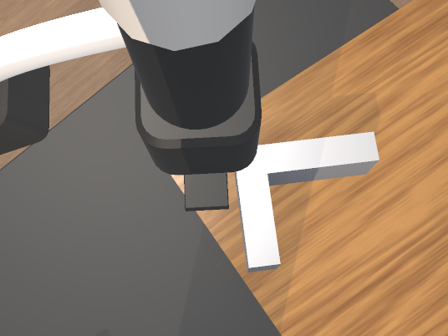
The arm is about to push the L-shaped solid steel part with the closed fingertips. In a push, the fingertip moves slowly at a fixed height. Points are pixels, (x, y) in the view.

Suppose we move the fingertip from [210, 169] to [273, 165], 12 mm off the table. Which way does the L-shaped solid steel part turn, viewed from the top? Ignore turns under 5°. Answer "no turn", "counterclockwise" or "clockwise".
clockwise
